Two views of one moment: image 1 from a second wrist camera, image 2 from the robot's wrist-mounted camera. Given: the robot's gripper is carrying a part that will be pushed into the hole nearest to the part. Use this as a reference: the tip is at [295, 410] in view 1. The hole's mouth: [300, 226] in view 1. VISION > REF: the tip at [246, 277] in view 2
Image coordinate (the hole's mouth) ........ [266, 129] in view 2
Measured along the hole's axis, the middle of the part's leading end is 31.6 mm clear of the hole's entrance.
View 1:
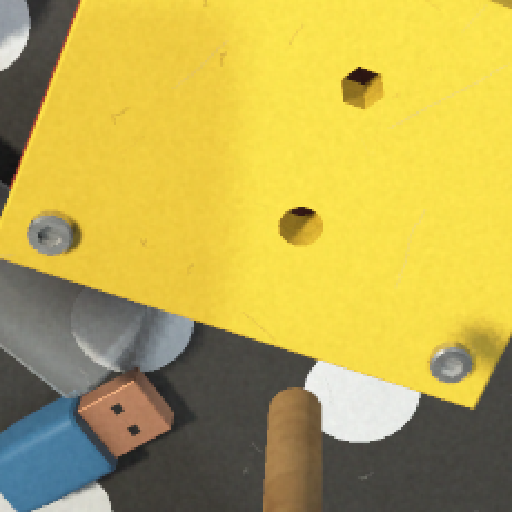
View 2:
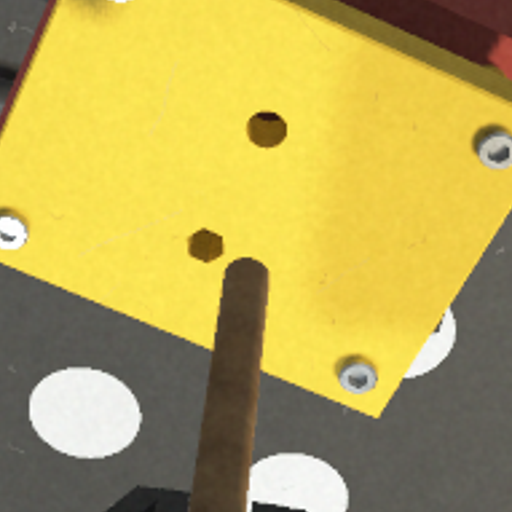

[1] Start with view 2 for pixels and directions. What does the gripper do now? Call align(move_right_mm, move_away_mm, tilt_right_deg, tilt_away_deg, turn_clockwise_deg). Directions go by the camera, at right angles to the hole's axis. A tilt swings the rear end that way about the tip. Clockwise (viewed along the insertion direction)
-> align(0.1, 0.1, 0, 0, 0)
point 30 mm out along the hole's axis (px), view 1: [294, 398]
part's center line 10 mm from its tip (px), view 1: [292, 490]
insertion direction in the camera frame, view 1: [-0.08, -0.31, 0.95]
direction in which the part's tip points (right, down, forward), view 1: [-0.08, -0.31, 0.95]
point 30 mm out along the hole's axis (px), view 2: [248, 269]
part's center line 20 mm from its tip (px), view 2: [231, 403]
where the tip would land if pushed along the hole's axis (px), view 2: [265, 129]
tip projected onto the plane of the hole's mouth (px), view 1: [301, 227]
